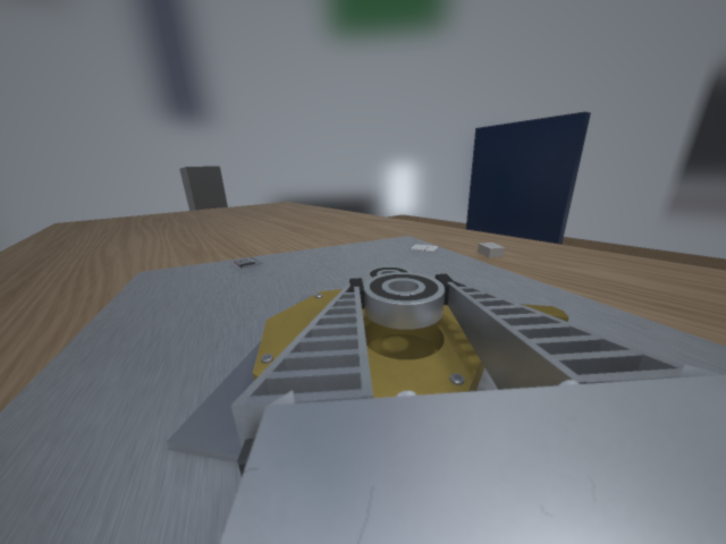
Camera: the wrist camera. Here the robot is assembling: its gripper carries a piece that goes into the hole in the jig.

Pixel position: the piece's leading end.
[402, 308]
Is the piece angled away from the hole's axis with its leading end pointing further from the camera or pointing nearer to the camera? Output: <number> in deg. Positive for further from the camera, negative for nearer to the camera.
0
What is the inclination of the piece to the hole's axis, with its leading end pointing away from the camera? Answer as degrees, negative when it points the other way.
0
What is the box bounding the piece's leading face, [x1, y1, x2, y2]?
[364, 292, 442, 329]
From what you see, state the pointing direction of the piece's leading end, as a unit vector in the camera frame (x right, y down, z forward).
[0.03, 0.94, 0.34]
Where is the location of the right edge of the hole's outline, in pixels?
[443, 336]
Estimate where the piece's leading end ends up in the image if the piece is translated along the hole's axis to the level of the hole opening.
[402, 326]
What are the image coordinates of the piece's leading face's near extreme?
[402, 329]
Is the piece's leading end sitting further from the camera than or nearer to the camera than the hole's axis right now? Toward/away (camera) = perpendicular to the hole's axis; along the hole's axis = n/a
further
